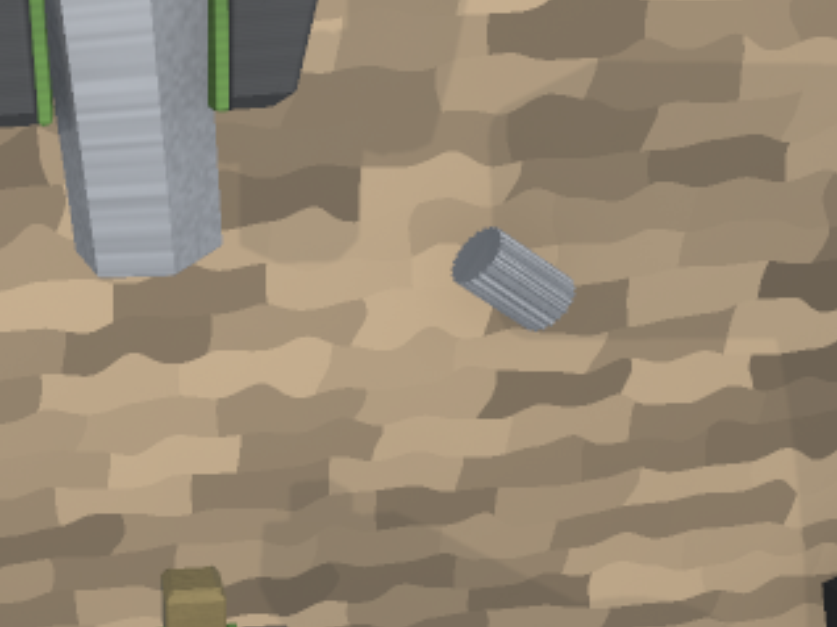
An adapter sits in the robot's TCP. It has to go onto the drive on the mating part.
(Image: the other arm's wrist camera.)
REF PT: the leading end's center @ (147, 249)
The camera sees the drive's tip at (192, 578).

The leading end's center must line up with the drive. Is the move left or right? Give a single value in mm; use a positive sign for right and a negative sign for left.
5.0
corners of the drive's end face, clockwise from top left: (165, 567), (214, 564), (220, 589), (170, 593)
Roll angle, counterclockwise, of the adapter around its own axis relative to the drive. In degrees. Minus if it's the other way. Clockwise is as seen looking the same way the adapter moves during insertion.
-14.7
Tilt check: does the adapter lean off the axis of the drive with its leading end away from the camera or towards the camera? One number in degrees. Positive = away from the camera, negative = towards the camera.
10.4
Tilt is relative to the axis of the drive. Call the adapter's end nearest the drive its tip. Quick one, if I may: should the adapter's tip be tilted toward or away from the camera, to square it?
Toward
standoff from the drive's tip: 52.4 mm
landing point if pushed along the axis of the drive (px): (160, 576)
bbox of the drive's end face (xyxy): [165, 564, 220, 593]
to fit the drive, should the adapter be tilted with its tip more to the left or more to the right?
left
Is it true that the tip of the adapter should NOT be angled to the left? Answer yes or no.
no
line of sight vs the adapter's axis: 66.9°
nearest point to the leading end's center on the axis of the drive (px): (184, 248)
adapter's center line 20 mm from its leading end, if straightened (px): (141, 96)
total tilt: 10.9°
